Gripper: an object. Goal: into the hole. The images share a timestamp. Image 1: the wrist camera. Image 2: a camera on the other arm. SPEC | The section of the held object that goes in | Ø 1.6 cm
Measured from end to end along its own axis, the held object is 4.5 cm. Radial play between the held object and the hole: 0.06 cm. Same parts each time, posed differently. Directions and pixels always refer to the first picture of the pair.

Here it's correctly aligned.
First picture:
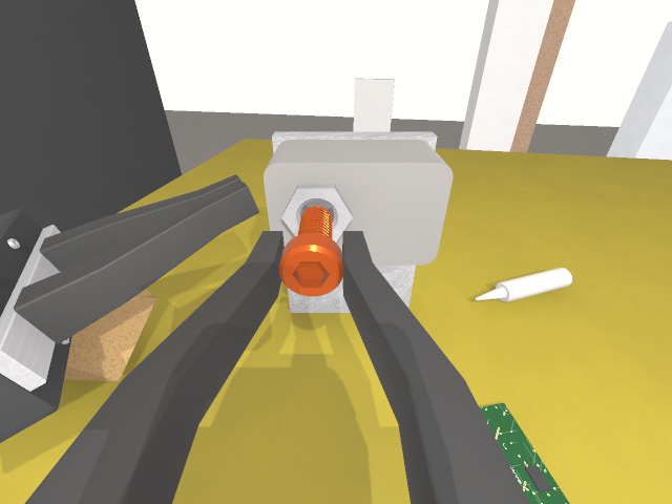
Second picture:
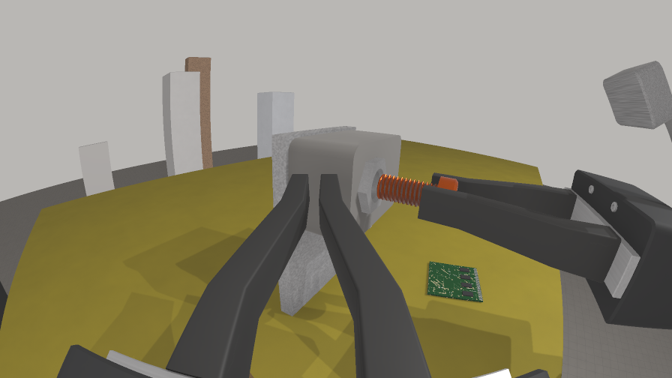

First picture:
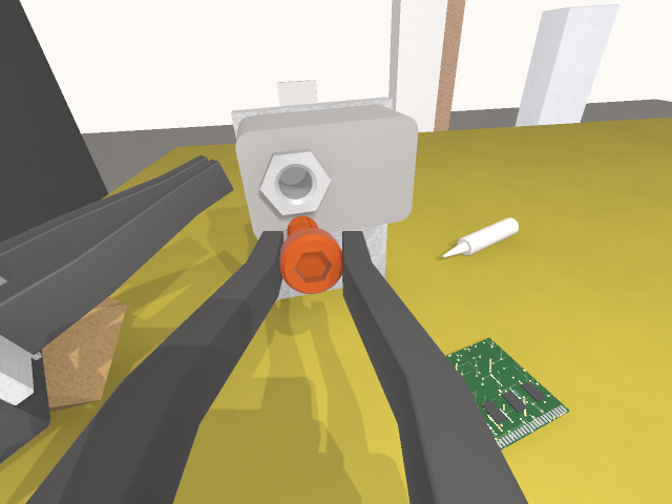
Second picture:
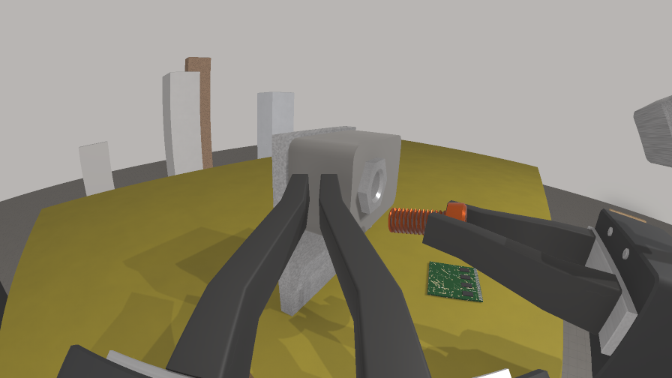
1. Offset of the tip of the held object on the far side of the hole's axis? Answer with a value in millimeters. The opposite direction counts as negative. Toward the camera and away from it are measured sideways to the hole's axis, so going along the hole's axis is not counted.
19.4
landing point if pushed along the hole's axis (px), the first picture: (299, 220)
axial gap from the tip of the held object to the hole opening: 11.7 mm

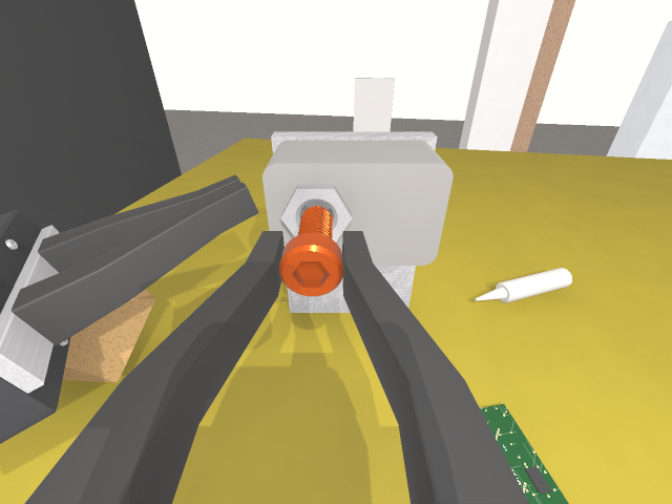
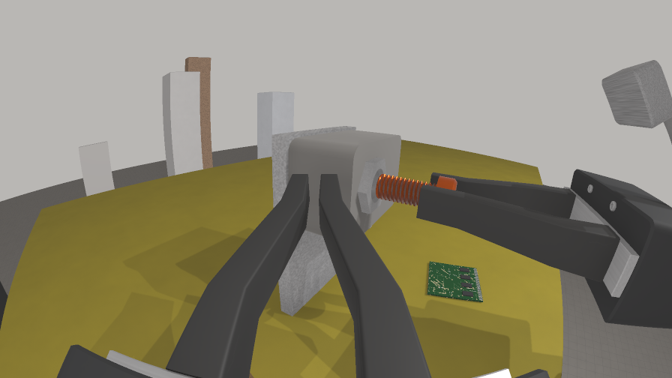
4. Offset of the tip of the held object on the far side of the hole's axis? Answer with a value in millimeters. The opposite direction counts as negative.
0.0
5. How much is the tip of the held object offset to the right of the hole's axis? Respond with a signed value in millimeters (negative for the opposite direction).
0.3
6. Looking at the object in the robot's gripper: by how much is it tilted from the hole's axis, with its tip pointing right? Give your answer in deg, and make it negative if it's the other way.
0
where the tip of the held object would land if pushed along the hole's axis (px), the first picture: (317, 218)
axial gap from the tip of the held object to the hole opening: 1.3 mm

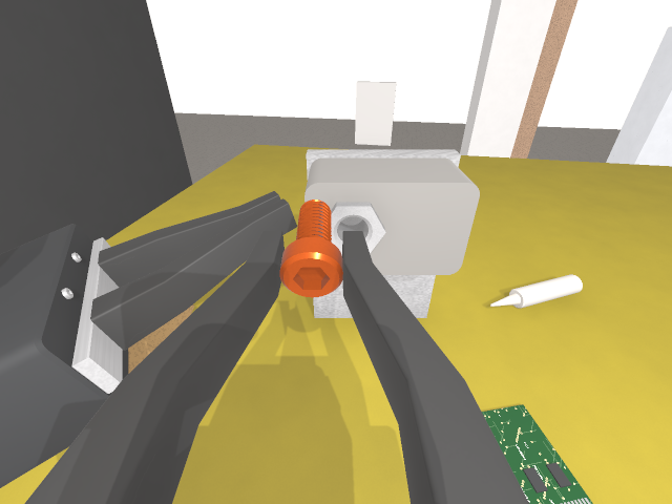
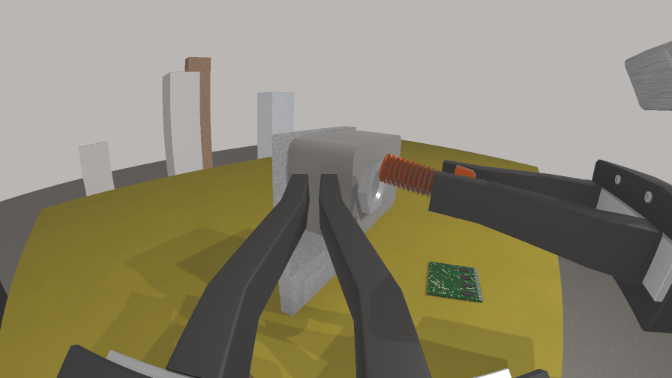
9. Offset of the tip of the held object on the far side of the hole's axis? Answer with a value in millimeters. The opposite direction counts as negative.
-16.5
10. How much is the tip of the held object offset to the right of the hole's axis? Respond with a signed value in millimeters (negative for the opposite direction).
-19.5
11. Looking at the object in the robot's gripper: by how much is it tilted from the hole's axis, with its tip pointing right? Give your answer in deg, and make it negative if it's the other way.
-1
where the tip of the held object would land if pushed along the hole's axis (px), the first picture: (316, 204)
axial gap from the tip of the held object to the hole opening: 9.4 mm

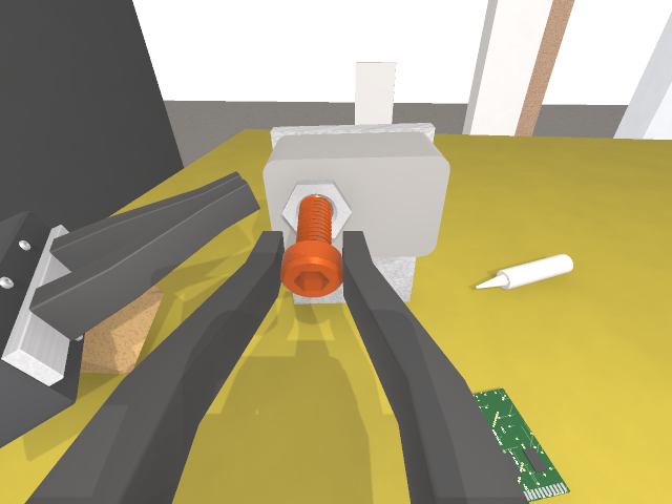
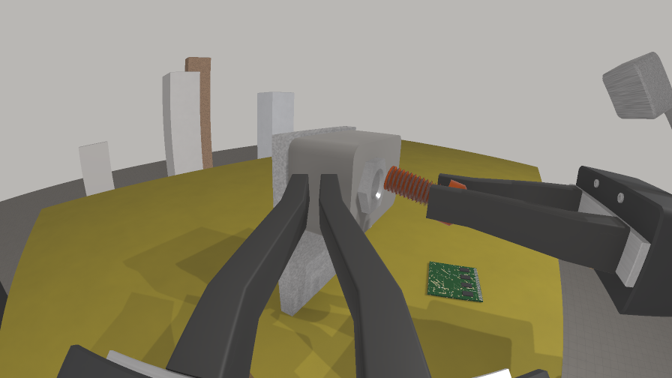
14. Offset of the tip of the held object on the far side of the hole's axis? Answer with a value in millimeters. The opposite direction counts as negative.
-6.4
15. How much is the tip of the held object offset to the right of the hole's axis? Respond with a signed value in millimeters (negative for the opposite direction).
-0.9
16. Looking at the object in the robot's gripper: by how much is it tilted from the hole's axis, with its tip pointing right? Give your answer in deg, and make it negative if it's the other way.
-2
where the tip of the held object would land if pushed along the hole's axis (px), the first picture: (316, 201)
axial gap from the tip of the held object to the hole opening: 6.4 mm
